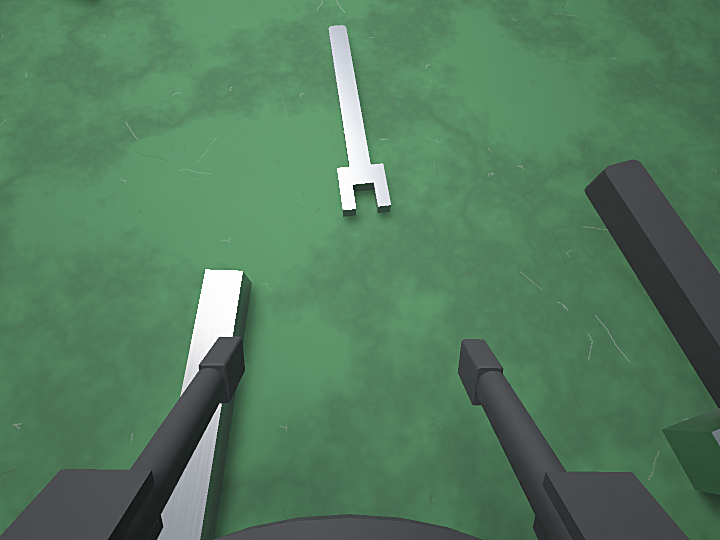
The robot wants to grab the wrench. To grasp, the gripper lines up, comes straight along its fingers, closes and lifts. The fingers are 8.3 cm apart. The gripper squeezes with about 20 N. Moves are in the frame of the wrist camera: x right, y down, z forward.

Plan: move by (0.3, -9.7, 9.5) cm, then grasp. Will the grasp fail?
No

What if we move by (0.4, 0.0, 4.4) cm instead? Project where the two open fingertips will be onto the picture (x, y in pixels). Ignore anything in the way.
(279, 335) and (443, 337)

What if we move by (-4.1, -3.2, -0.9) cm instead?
(122, 269) and (353, 273)

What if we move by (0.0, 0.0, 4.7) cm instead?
(272, 333) and (433, 335)

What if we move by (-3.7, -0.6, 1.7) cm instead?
(168, 331) and (362, 333)
